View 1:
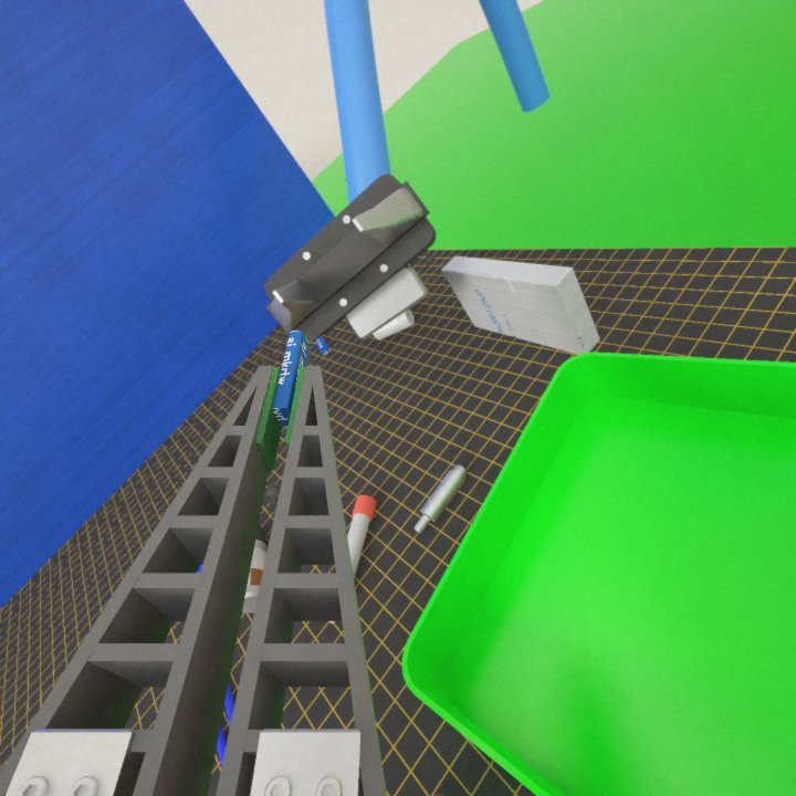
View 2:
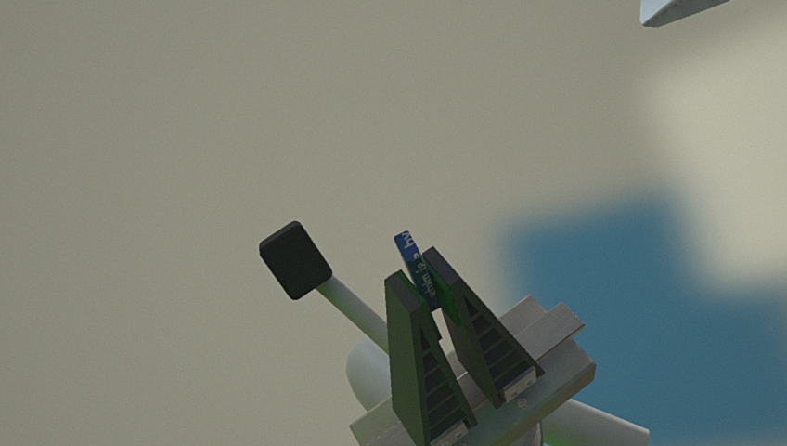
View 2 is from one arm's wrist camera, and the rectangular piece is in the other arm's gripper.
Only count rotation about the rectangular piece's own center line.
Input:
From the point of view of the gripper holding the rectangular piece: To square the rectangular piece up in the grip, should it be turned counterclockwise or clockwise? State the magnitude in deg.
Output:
Clockwise, 9.2°
